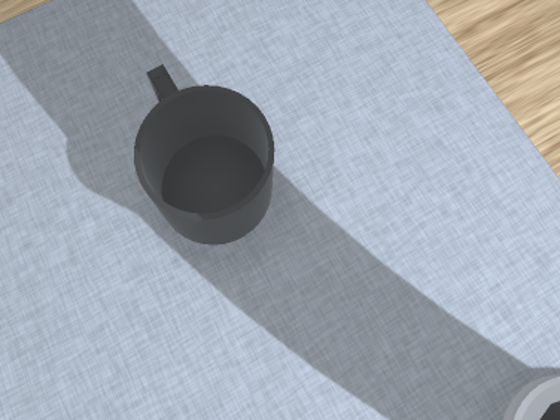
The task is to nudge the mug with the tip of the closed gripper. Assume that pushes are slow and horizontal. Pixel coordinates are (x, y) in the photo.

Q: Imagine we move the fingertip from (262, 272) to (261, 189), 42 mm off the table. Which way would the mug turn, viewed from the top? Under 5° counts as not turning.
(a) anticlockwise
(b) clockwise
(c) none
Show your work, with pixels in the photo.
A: In the photo, it goes mostly up.
The center of mass is at (206, 165).
The push's line passes right of the center of mass.
Pushing up, right of the center of mass, turns it counterclockwise.
Answer: a
